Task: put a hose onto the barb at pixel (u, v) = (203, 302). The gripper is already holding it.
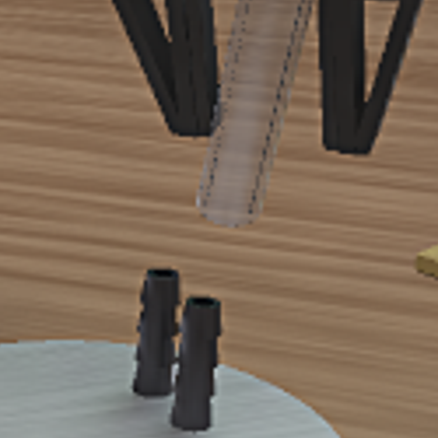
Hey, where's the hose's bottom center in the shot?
[228, 205]

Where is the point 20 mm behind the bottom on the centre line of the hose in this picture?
[250, 109]

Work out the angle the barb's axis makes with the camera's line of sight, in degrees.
68

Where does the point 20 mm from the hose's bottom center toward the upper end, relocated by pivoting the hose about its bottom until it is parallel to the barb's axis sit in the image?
[241, 81]

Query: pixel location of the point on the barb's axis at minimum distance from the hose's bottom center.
[211, 221]

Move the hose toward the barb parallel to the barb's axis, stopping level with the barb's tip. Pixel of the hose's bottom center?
[220, 284]

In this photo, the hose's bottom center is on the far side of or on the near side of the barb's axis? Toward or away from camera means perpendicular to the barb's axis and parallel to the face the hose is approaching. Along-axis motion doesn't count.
far side

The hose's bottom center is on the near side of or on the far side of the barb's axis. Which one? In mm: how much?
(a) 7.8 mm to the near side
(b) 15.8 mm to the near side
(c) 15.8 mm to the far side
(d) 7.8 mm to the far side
d

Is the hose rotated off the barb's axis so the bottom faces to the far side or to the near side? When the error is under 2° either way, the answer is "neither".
far side

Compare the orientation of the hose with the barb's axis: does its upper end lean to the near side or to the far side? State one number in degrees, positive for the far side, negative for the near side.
-25

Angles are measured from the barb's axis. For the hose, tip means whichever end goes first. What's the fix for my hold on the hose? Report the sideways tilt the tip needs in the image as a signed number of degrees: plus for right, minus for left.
5°
